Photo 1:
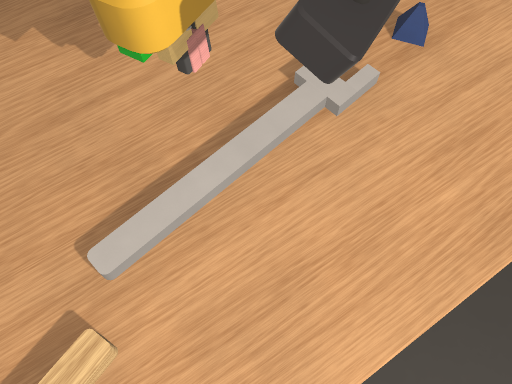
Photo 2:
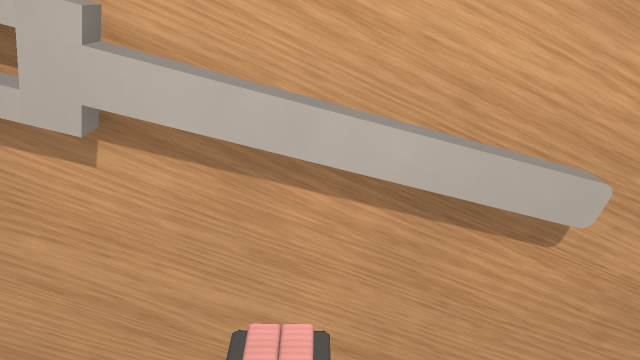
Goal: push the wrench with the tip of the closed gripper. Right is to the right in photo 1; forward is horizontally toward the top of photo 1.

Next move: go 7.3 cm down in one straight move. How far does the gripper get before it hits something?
All the way
